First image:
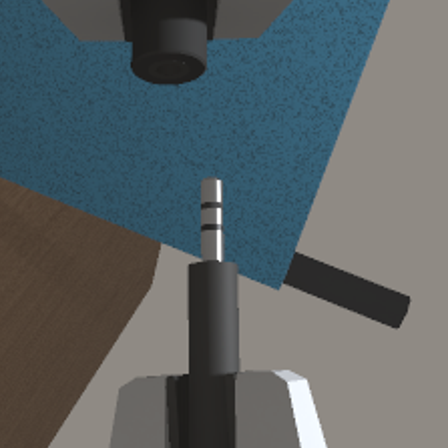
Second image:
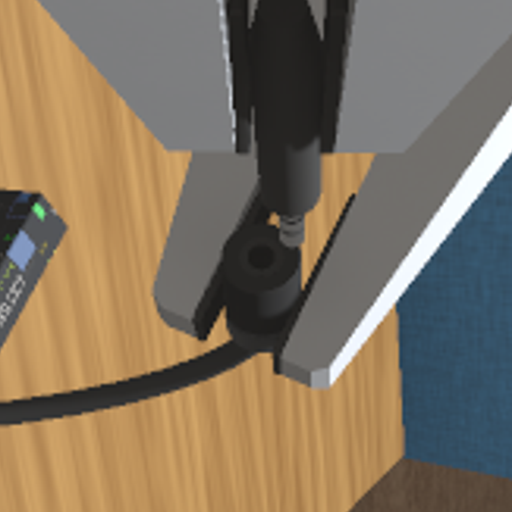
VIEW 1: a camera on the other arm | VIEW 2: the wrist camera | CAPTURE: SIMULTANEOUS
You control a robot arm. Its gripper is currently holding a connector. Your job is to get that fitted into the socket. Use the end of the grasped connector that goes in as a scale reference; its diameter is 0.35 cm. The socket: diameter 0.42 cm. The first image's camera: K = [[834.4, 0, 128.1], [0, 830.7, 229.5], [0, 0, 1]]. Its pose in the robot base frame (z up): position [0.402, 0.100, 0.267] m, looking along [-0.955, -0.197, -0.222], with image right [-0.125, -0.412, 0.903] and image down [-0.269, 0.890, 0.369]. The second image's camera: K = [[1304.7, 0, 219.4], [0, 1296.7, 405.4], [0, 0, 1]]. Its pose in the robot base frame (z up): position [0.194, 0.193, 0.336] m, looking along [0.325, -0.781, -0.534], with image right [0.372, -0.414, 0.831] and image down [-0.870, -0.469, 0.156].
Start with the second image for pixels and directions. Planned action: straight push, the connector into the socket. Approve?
Not yet. Tilt the connector's tail end 3.6° away from the camera, pivoting on its leading end. Shift the connector 4 mm left and 6 mm away from the camera. Then push it straight in.
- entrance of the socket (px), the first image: [169, 69]
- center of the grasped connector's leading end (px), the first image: [211, 178]
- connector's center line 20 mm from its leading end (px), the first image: [213, 303]
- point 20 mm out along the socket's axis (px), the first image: [169, 186]
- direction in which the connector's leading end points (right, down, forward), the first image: [0.01, -0.98, 0.20]
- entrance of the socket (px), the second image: [261, 257]
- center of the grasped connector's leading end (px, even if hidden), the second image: [292, 237]
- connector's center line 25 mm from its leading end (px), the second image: [288, 147]
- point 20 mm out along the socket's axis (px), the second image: [260, 188]
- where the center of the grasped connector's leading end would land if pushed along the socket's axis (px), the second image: [290, 294]
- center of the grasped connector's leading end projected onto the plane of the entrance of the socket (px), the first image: [209, 79]
